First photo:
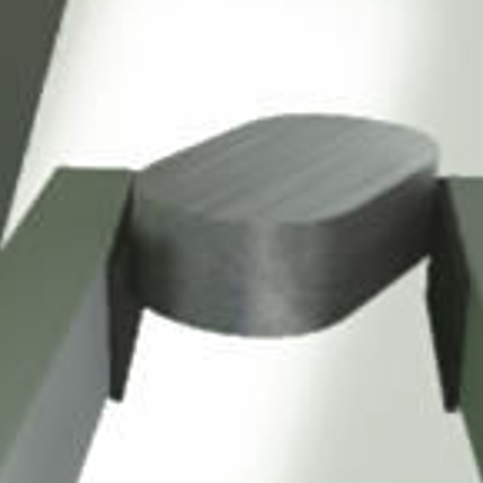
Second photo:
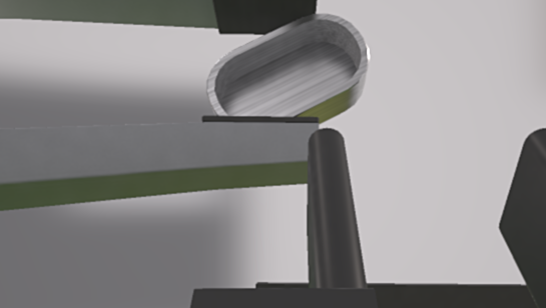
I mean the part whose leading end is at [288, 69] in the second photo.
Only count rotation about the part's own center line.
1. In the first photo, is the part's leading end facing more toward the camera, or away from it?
Away

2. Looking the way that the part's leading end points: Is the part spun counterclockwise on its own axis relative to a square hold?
No

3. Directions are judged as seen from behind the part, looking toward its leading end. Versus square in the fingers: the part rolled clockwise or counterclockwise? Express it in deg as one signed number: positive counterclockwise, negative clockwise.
-28
